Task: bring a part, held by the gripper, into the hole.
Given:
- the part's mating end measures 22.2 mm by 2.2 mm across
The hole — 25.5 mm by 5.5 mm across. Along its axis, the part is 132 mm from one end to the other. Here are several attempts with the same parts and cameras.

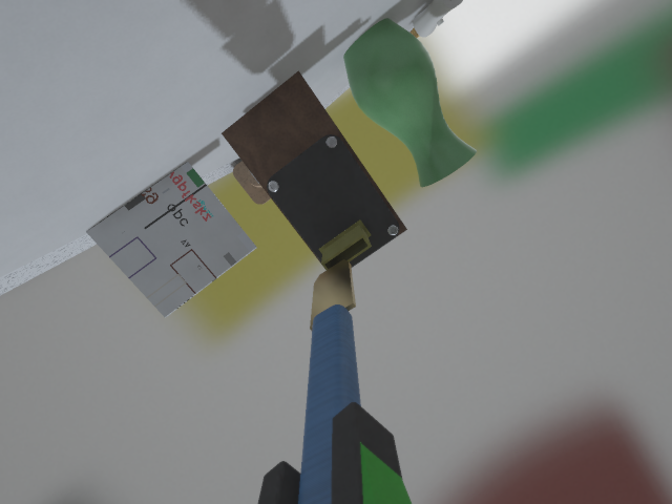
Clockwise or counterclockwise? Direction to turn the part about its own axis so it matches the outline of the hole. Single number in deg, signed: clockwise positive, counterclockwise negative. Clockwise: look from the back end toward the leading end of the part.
-1

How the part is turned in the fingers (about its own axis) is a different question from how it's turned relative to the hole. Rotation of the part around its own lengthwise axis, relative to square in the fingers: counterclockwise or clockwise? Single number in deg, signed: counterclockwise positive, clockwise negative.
-10

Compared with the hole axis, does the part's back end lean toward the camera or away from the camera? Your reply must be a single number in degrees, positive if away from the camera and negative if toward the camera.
+8

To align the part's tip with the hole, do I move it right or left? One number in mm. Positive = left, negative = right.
-7.9
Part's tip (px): (332, 267)
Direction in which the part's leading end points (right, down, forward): [-0.01, -0.39, 0.92]

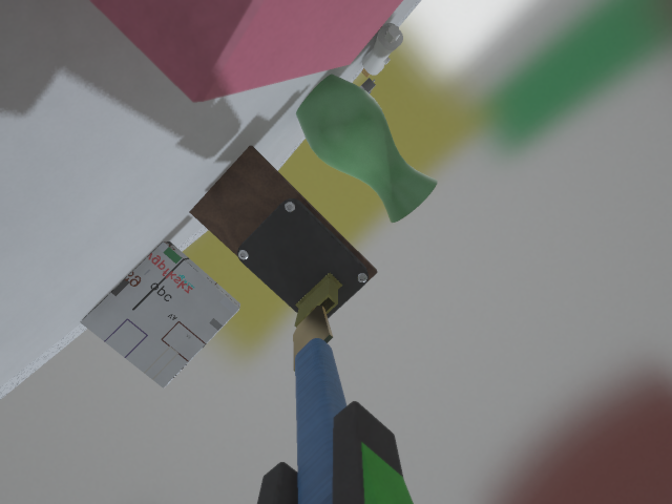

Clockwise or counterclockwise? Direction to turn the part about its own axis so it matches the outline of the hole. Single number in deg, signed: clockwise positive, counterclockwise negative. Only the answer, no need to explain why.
0

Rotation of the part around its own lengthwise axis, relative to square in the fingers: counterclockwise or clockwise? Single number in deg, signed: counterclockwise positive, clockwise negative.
0

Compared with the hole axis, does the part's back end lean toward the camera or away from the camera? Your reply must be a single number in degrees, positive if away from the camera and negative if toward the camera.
-7

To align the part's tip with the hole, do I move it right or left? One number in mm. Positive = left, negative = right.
-4.3
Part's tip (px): (308, 316)
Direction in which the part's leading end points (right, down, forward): [-0.12, -0.15, 0.98]
